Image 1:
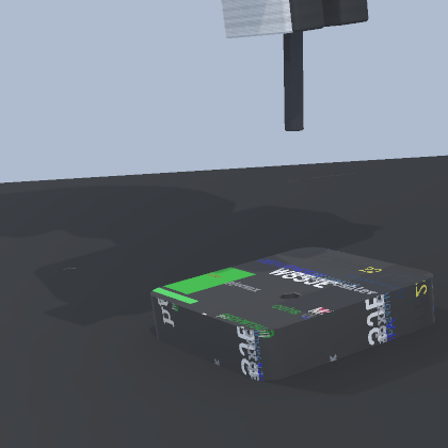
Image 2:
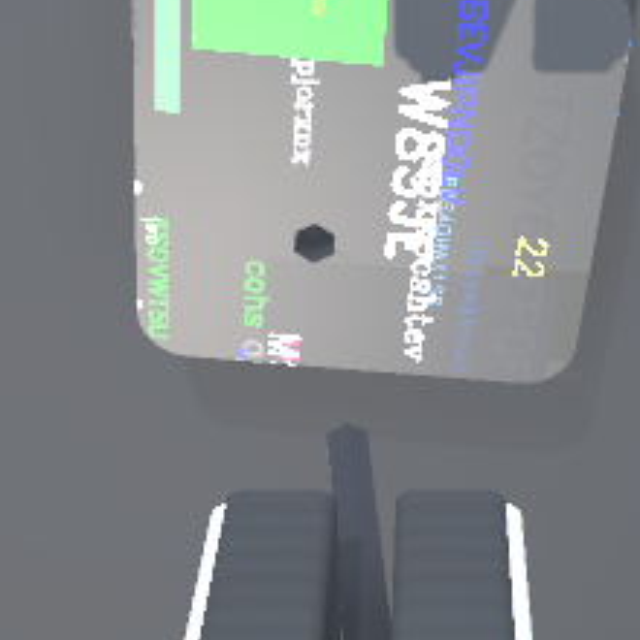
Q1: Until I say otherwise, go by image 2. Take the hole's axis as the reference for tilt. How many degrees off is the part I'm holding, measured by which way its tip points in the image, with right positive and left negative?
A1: -7°

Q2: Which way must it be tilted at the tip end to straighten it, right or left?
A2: right

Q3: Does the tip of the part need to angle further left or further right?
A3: Further right

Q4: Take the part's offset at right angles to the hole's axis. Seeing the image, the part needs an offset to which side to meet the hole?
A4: The left

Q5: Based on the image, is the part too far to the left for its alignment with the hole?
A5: No
